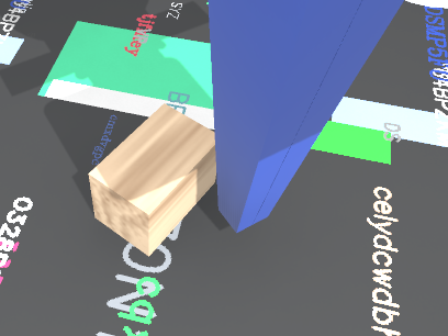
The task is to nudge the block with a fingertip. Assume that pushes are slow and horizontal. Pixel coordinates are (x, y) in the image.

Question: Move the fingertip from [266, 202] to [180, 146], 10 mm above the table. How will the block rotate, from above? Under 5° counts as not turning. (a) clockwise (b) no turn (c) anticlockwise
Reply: c
